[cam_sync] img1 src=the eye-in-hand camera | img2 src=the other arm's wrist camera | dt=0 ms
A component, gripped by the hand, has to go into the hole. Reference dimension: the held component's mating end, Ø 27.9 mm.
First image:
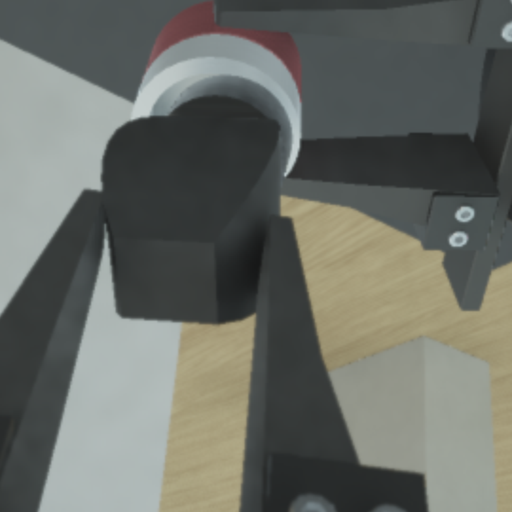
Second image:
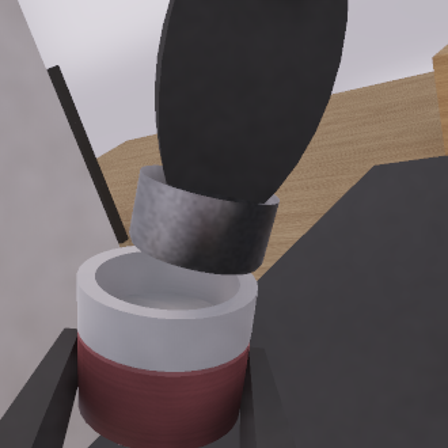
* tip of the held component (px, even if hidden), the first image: [229, 134]
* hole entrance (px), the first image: [214, 136]
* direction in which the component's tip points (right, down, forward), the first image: [0.18, -0.50, 0.85]
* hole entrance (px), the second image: [167, 277]
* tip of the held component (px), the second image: [195, 251]
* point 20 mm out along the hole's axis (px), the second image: [174, 185]
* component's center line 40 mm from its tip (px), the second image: [243, 37]
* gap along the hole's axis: 8 mm
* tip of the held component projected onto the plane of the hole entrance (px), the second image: [191, 287]
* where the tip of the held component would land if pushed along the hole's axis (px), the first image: [232, 116]
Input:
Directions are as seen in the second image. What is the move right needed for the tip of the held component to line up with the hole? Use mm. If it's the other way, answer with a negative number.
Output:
-5
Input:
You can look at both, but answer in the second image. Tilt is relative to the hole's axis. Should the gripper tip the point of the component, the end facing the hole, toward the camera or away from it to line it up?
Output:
Away from it
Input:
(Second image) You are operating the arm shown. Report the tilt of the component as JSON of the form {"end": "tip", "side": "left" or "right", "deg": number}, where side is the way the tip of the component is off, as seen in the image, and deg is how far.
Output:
{"end": "tip", "side": "left", "deg": 8}
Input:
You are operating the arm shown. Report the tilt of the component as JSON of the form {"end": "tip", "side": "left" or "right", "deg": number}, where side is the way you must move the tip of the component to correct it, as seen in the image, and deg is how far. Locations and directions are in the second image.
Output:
{"end": "tip", "side": "right", "deg": 8}
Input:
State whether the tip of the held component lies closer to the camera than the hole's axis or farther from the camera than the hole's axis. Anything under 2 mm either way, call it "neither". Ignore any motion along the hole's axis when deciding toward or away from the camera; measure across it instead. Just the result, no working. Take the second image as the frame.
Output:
closer
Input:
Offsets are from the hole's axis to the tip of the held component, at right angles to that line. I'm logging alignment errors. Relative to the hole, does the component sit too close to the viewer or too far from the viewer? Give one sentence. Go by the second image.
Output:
It sits too close to the viewer.
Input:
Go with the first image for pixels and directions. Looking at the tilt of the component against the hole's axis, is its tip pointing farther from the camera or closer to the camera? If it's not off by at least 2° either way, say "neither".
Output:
farther
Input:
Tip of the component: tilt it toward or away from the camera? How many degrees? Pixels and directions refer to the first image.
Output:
Toward, 7°
